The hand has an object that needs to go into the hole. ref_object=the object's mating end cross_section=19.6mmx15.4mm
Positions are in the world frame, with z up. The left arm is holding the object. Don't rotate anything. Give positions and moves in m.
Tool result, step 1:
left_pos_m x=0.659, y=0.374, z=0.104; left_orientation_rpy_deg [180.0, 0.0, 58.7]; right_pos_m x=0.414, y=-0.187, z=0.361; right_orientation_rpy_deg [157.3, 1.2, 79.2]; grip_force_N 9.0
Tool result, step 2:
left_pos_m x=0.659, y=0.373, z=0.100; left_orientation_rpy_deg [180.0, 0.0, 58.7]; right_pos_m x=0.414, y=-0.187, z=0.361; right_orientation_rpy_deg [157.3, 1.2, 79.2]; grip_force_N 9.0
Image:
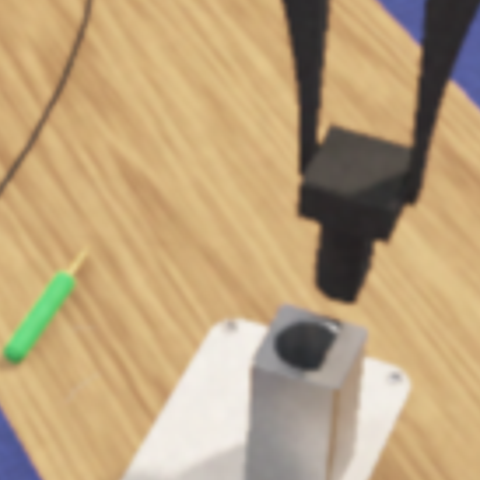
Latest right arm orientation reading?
[157.3, 1.2, 79.2]
